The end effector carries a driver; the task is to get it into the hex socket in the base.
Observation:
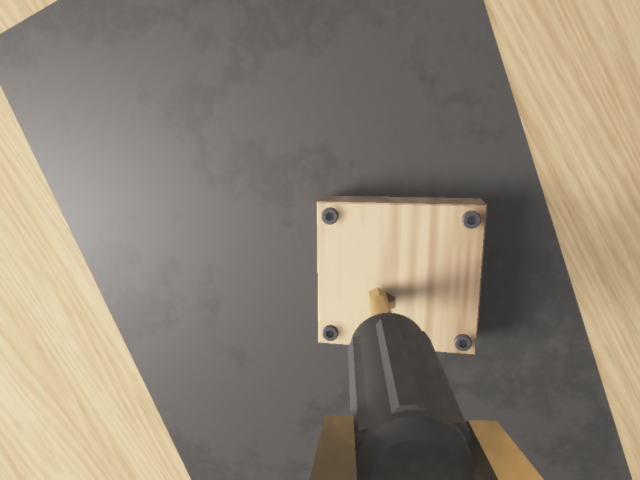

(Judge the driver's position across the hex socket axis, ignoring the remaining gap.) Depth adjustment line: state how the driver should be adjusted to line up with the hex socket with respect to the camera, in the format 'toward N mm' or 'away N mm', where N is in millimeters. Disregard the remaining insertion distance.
away 2 mm

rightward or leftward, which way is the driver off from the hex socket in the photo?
leftward

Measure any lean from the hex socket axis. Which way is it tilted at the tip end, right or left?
left

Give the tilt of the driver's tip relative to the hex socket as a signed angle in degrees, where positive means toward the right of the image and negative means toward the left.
-8°
